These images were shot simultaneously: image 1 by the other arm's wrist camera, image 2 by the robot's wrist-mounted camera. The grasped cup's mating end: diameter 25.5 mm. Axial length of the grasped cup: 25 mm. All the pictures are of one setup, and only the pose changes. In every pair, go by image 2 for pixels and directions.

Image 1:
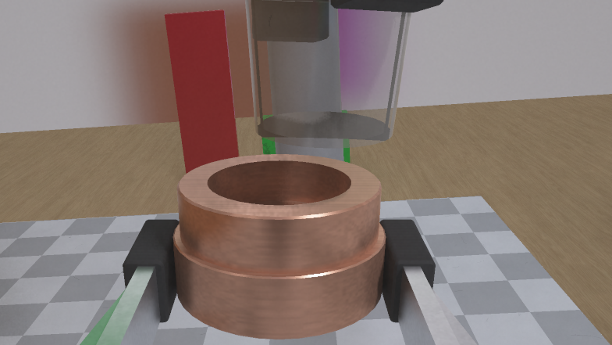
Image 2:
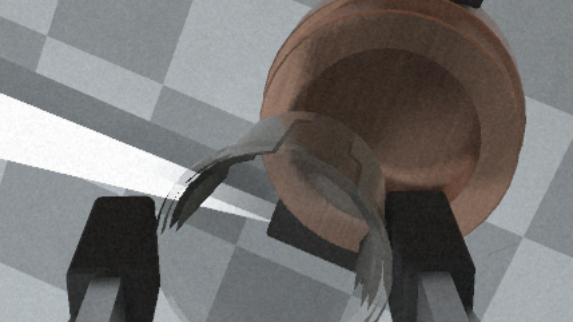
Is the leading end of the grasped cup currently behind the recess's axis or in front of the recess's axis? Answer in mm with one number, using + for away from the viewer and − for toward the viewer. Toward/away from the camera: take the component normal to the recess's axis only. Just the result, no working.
8

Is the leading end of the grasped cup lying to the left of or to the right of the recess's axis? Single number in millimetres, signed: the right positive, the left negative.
-10
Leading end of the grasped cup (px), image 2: (302, 190)
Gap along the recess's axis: 13 mm

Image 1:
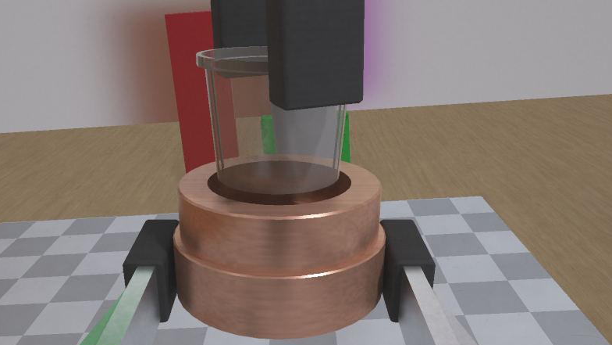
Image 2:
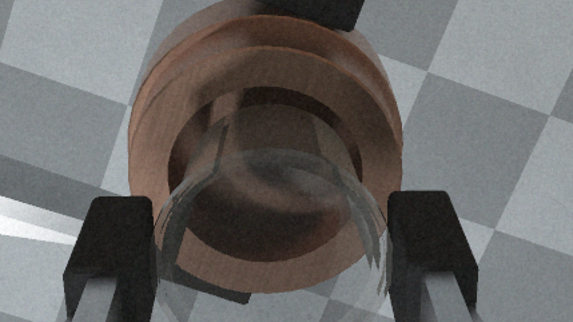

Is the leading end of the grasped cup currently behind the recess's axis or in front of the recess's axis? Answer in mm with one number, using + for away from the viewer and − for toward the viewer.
0

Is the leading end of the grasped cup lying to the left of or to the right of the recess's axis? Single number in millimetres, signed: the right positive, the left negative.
1
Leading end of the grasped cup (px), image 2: (270, 181)
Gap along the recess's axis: 1 mm

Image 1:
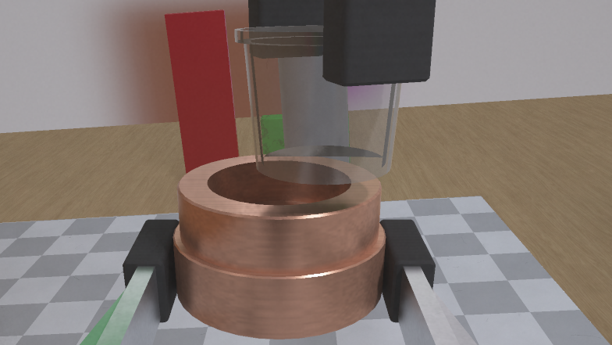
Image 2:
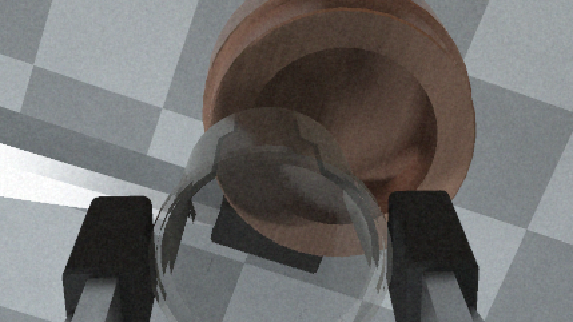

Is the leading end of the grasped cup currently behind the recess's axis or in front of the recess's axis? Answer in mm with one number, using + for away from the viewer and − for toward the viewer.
4

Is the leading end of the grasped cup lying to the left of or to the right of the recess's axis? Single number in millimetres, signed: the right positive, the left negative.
-12
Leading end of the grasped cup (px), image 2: (267, 184)
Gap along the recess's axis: 6 mm
